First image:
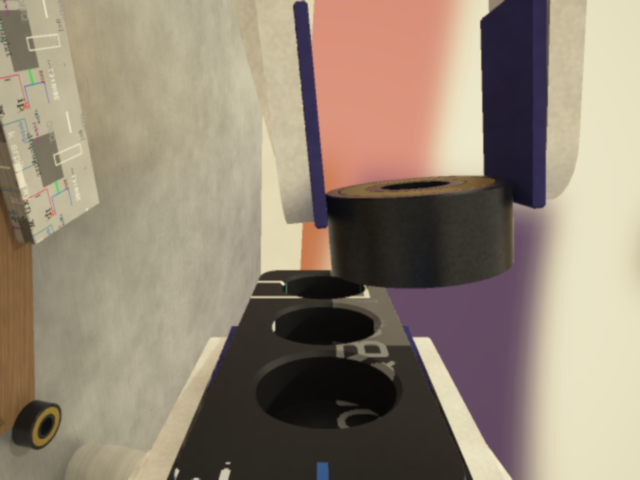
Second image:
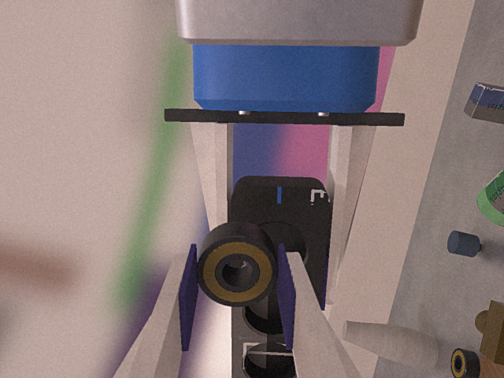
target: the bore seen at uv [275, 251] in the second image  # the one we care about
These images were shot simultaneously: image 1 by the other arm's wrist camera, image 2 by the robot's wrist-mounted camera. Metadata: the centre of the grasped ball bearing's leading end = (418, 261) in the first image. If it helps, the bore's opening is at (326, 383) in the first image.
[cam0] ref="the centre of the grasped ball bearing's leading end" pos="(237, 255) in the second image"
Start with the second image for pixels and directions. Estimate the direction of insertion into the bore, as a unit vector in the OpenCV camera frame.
[0.06, -0.32, 0.95]

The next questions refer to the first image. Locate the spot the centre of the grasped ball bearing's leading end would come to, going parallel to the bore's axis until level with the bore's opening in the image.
(411, 422)

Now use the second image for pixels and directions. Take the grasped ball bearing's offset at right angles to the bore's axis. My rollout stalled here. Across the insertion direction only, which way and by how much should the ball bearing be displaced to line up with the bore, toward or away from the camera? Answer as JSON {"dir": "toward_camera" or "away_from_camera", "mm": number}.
{"dir": "away_from_camera", "mm": 13}

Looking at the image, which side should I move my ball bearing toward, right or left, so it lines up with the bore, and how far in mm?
Right, 16 mm

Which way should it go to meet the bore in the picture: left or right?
Right

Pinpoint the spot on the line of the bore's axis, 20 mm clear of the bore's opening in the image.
(275, 274)

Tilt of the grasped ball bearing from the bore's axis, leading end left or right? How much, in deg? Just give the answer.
Left, 5.4°

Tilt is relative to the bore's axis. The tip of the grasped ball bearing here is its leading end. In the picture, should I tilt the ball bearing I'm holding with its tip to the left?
No

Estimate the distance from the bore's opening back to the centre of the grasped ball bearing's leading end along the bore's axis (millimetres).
31 mm

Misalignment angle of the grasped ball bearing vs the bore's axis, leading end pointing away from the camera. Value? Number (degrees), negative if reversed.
-0.2

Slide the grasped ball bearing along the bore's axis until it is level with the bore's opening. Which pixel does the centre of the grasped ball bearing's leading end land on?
(243, 223)

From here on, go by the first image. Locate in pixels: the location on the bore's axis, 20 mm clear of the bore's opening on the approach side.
(326, 294)

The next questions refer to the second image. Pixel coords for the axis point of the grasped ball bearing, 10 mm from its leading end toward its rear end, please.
(237, 268)

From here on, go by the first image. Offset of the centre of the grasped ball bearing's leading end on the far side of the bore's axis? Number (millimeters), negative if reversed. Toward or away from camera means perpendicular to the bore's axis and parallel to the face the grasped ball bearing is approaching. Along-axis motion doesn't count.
-13

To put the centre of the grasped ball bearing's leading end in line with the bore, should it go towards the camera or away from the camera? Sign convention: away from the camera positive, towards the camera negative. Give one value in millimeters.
+13

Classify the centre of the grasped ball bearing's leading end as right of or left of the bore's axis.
Right

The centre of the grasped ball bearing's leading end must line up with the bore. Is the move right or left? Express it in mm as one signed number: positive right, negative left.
-17
